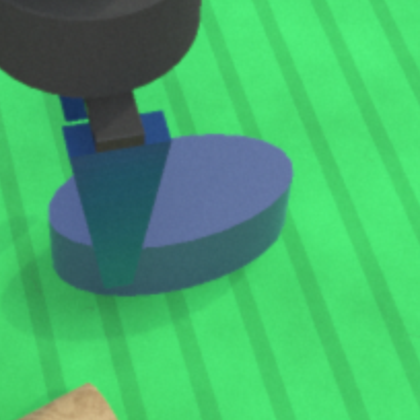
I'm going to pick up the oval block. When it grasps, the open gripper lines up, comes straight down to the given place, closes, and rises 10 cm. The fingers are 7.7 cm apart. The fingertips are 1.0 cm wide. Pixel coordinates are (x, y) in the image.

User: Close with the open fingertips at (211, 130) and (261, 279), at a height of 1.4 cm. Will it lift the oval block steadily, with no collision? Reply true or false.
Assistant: true
